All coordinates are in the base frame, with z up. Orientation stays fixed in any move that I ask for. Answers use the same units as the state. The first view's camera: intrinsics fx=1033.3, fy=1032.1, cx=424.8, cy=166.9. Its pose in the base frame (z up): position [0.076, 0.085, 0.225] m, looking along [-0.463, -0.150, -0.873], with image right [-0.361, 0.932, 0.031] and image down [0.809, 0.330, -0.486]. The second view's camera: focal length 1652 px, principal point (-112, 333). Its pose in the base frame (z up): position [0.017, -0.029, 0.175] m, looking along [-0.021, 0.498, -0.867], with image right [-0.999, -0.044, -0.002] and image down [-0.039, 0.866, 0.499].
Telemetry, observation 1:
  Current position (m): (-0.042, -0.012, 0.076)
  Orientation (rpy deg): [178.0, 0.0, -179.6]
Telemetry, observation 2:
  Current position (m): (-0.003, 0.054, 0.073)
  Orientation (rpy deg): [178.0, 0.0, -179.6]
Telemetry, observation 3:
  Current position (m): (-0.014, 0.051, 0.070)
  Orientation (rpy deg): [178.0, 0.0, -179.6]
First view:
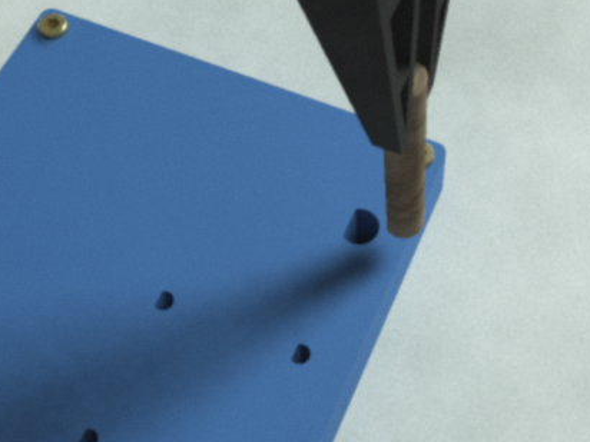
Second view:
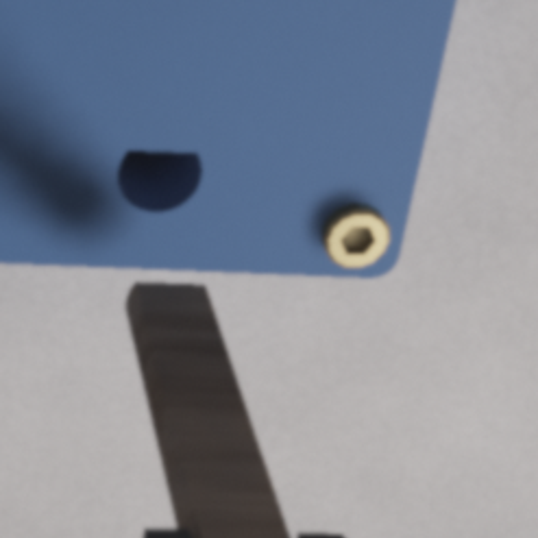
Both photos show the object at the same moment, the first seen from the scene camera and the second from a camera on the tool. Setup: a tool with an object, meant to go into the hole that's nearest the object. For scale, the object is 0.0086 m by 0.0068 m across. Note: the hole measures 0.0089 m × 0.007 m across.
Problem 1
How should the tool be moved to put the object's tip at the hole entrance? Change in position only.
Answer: (0.001, -0.010, -0.009)

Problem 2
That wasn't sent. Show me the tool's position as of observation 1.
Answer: (-0.042, -0.012, 0.076)
